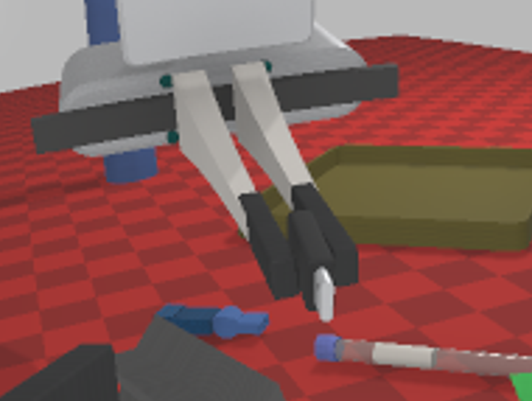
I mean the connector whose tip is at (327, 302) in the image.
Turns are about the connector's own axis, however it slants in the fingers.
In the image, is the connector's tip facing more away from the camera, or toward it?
Toward
